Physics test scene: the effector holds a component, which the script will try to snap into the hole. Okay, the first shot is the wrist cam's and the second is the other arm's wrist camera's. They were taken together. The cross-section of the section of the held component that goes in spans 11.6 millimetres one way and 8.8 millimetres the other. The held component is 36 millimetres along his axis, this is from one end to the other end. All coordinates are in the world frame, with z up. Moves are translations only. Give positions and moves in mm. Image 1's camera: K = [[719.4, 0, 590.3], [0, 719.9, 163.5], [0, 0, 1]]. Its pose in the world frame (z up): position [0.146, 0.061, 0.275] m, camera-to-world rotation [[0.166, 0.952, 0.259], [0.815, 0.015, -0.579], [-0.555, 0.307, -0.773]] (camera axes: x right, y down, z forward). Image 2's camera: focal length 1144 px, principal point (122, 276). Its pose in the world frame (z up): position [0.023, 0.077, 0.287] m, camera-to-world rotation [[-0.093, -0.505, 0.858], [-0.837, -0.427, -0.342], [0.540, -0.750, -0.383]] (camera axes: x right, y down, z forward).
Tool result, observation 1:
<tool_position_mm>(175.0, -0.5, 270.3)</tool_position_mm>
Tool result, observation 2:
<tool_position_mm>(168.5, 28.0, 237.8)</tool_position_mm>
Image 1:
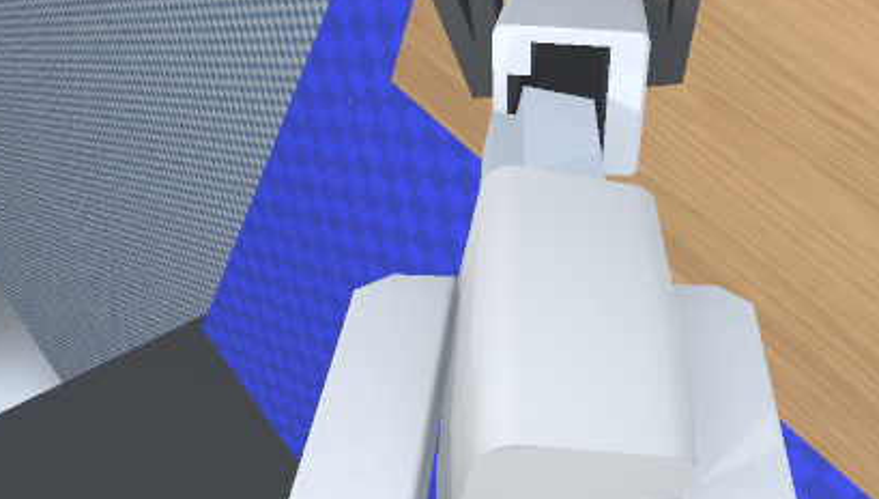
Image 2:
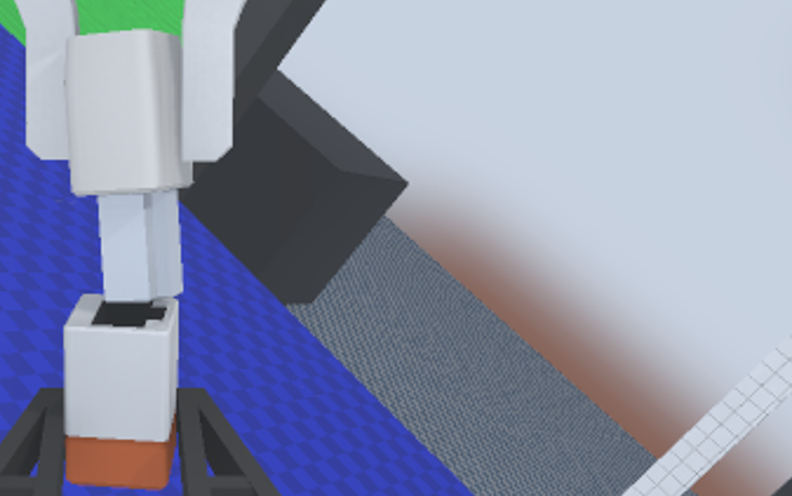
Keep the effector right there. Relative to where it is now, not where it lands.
(0.0, 0.0, 0.0)
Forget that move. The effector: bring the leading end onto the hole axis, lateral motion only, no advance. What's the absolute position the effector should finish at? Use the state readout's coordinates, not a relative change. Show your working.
Now at (168.5, 28.0, 237.8)
Move by (-2.5, 2.7, -0.9)
x: 168.5 - 2.5 = 166.0
y: 28.0 + 2.7 = 30.7
z: 237.8 - 0.9 = 236.9
Answer: (166.0, 30.7, 236.9)
